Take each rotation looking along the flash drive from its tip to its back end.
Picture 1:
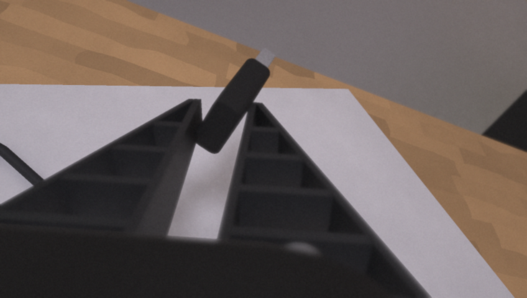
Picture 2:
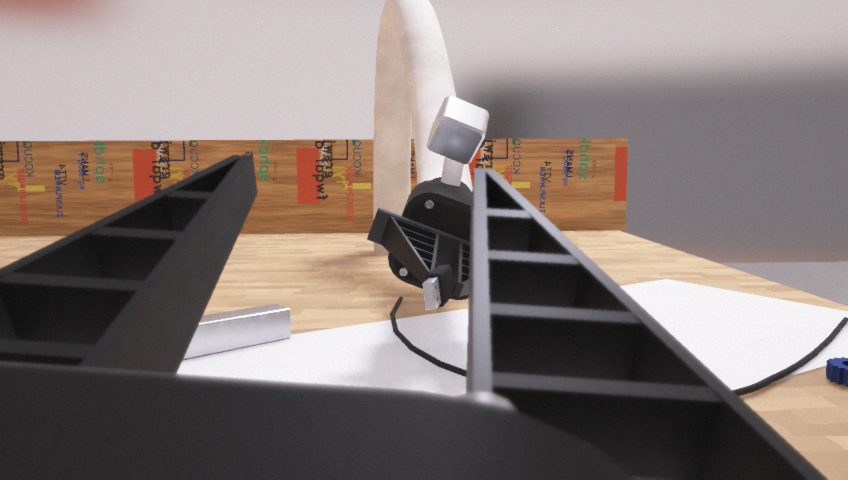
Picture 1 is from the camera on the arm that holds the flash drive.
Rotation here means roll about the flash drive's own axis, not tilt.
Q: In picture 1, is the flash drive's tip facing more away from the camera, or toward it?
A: away

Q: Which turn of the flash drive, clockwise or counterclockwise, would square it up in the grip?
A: clockwise
